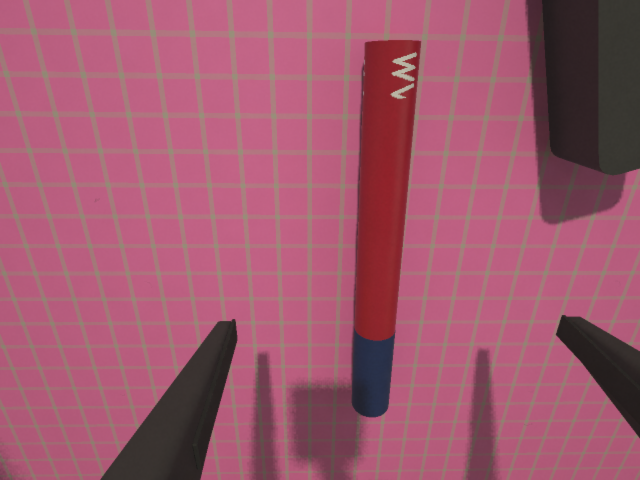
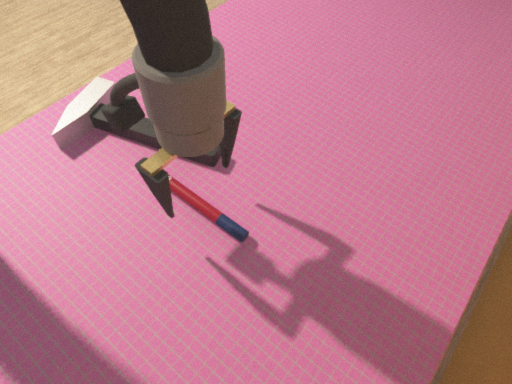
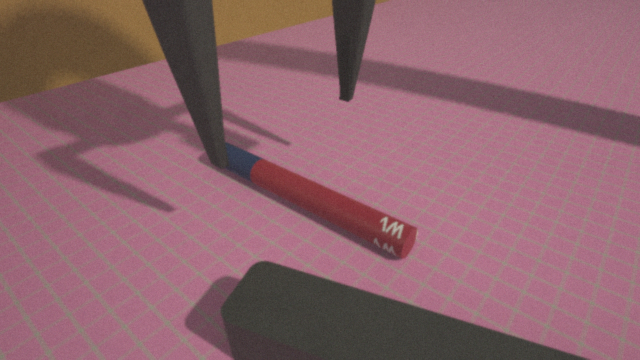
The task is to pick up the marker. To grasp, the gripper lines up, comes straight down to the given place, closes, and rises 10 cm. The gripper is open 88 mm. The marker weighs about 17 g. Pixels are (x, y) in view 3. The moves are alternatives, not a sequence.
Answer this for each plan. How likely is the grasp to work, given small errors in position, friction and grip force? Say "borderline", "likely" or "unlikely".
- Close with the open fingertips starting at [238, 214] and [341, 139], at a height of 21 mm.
unlikely
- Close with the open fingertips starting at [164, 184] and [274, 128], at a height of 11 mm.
borderline
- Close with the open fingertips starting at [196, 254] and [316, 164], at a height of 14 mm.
unlikely
